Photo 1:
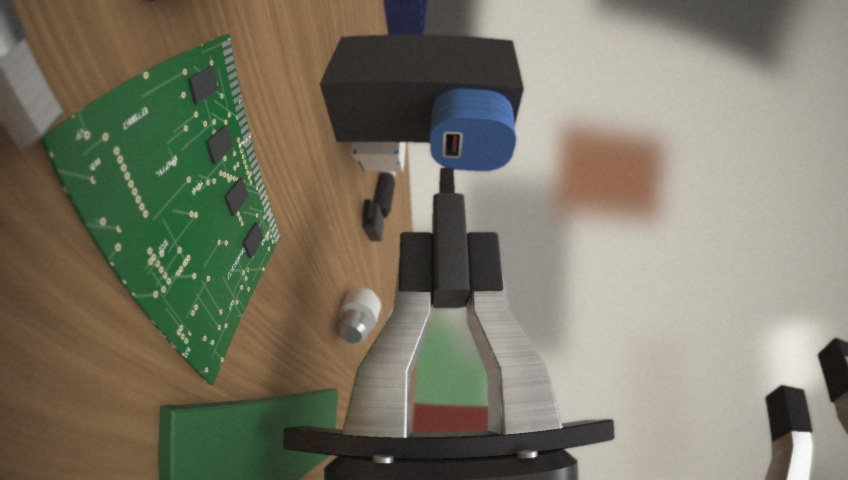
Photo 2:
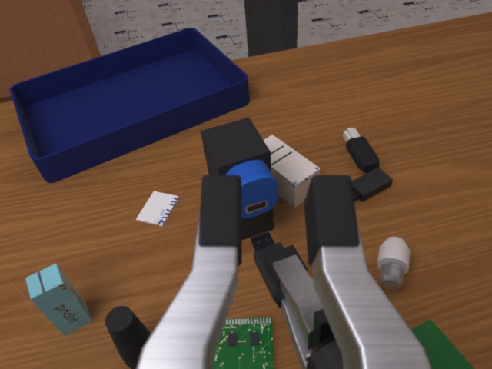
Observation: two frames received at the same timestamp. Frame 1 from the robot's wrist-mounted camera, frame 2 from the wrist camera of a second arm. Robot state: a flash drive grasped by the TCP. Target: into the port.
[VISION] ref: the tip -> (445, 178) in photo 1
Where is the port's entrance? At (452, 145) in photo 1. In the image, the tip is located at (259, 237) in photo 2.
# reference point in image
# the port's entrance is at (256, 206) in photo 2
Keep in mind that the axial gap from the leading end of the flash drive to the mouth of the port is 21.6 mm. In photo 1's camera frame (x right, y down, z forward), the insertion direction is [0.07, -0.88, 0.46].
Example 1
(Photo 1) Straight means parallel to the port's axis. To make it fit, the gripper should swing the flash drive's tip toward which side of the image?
Right

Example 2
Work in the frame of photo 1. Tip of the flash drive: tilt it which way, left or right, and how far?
4° to the right

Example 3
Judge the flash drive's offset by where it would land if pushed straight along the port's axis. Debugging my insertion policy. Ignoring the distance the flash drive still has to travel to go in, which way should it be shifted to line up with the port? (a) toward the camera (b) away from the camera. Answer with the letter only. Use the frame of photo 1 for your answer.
b

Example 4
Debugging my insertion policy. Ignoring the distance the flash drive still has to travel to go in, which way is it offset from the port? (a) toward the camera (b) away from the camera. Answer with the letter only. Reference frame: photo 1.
a
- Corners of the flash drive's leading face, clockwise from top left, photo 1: (440, 167), (453, 167), (451, 188), (438, 188)
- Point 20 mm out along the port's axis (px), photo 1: (451, 186)
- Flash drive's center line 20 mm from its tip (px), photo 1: (448, 229)
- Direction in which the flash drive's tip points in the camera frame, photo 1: [0.00, -0.89, 0.46]
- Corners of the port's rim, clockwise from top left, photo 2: (247, 207), (265, 201), (265, 206), (247, 212)
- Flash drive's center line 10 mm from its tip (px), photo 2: (265, 248)
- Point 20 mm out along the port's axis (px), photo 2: (268, 229)
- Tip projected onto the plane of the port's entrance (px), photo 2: (247, 212)
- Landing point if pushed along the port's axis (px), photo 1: (447, 133)

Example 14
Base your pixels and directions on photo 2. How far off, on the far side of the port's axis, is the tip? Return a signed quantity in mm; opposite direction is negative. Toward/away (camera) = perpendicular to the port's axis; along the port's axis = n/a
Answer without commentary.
1

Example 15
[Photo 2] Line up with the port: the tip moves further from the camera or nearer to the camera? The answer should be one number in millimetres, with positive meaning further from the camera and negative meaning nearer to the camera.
-1
